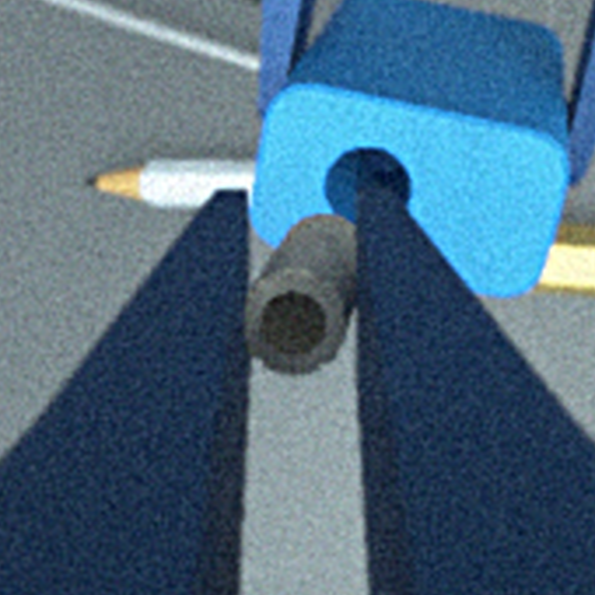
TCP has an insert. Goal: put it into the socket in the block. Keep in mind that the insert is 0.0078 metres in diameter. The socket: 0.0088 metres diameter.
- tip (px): [323, 256]
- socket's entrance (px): [367, 189]
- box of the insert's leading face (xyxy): [279, 213, 367, 300]
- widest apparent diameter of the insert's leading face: 88 px
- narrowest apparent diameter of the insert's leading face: 86 px
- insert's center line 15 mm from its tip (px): [309, 288]
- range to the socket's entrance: 17.1 cm
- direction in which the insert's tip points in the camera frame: [0.14, -0.19, 0.97]
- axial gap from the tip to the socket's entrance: 0.0234 m
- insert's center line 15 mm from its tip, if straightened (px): [300, 314]
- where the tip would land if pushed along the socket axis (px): [351, 185]

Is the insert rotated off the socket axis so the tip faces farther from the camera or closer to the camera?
farther

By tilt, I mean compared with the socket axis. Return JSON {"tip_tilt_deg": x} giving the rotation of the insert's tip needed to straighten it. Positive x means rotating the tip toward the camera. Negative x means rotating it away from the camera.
{"tip_tilt_deg": 9}
